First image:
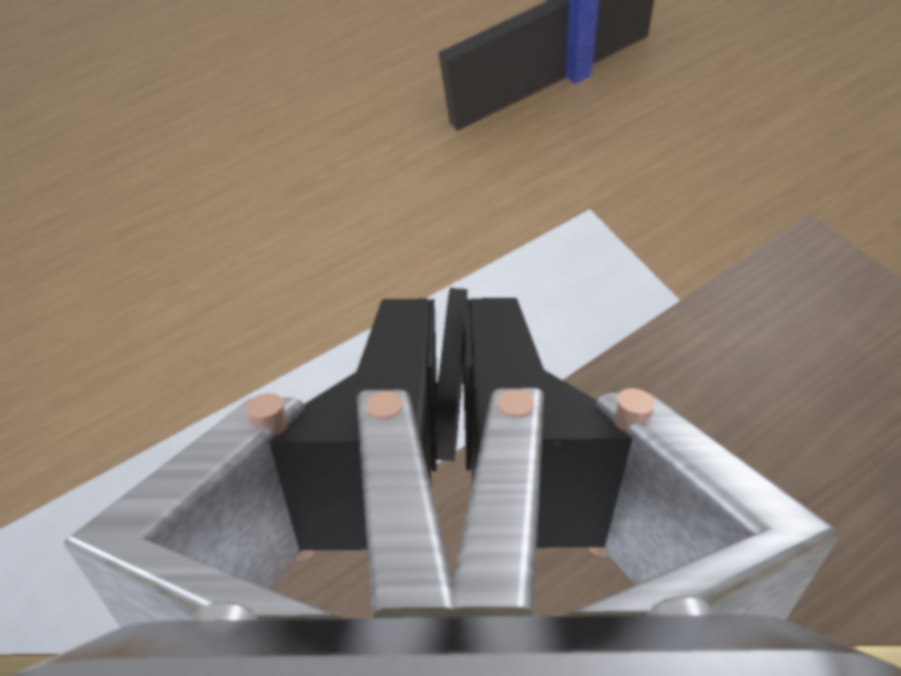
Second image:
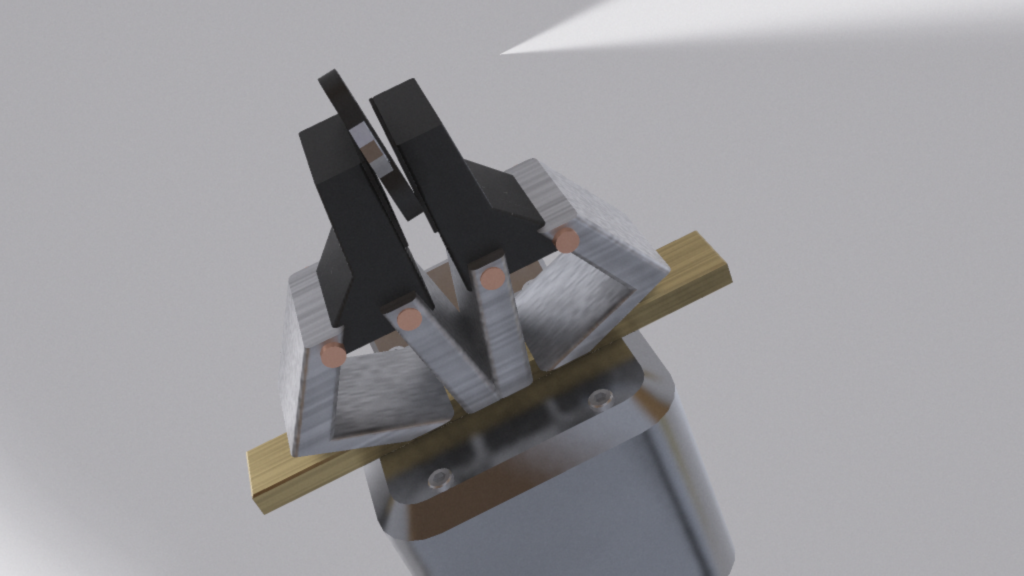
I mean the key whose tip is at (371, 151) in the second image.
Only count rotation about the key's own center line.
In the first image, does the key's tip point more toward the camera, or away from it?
Away
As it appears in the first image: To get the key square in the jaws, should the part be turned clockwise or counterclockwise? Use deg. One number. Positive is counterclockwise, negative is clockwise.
6.0
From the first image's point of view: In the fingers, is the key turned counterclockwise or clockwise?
Clockwise
